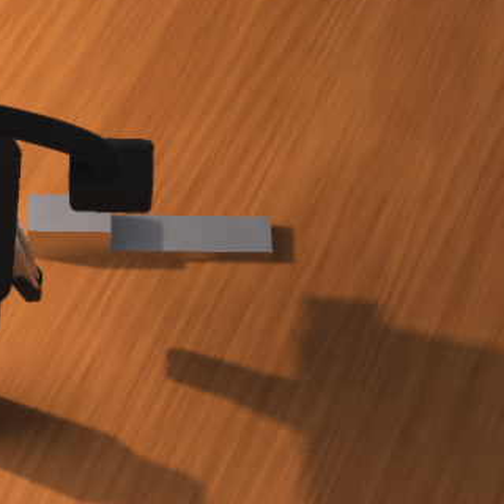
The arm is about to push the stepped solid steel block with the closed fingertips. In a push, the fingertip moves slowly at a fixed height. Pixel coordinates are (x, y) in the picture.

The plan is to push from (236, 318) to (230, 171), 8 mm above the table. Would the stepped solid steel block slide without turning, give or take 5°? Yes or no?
No
